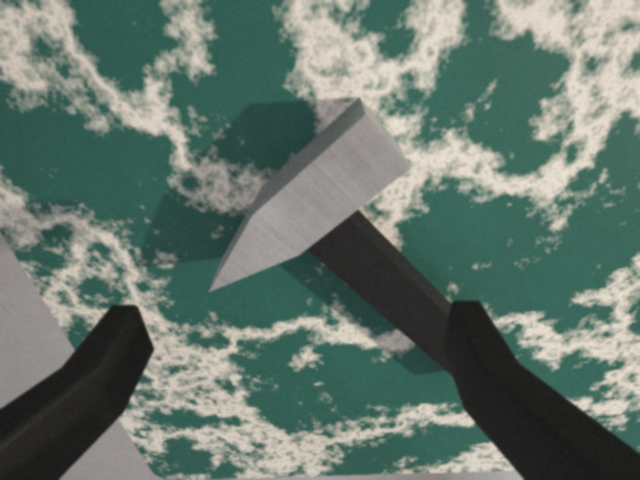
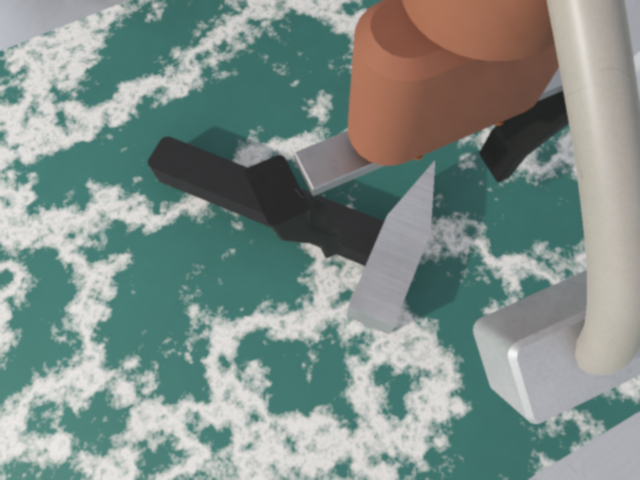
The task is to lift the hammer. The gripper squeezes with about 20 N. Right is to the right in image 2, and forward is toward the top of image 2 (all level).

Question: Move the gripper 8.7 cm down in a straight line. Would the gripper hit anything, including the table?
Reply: No
